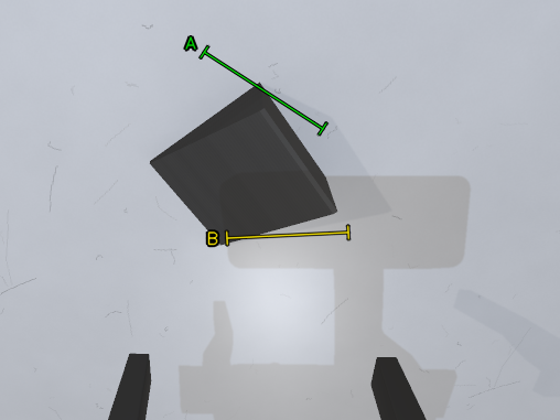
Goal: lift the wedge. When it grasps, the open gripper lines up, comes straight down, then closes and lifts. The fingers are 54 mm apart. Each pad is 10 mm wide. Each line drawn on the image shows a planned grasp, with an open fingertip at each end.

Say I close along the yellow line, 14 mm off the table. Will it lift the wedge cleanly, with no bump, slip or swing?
No
